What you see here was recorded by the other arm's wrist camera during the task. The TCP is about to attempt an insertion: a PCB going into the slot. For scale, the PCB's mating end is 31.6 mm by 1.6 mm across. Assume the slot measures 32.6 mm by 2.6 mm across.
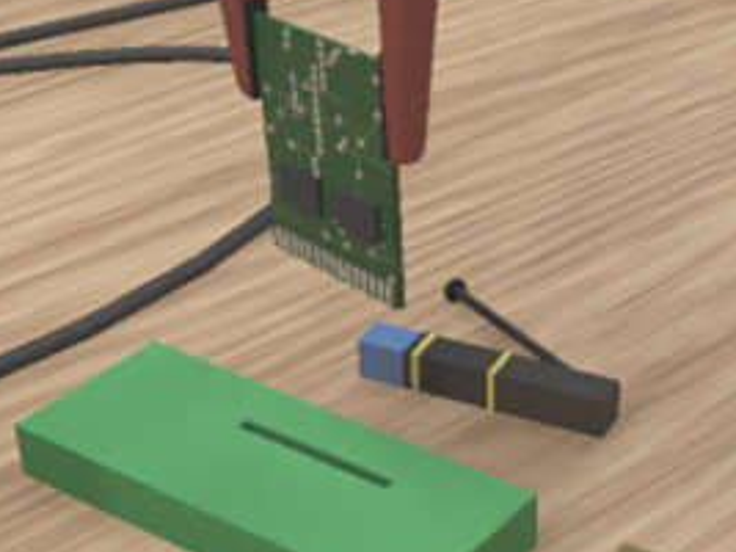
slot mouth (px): (314, 452)
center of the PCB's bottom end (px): (338, 276)
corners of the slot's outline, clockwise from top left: (237, 425), (247, 418), (395, 479), (385, 487)
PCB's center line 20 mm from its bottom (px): (329, 156)
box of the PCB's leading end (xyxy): [274, 244, 406, 311]
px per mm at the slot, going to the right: 5.9
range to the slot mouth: 29.1 cm
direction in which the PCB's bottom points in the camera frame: [-0.01, 0.84, 0.54]
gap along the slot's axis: 36.2 mm
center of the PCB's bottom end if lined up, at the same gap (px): (300, 264)
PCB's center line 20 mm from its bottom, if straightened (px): (330, 159)
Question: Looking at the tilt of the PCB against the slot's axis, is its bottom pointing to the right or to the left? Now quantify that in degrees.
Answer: 0.4° right
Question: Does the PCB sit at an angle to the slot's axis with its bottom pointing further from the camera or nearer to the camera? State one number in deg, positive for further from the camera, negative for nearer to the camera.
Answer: -3.3
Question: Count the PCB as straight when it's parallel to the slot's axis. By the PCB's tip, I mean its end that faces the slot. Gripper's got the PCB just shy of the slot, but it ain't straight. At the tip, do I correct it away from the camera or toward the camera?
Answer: Away
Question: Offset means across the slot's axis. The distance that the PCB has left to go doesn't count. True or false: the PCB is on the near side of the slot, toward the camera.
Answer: True
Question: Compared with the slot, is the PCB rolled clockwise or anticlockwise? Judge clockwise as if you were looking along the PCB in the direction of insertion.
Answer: clockwise
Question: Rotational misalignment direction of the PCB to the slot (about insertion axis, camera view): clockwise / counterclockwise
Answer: clockwise
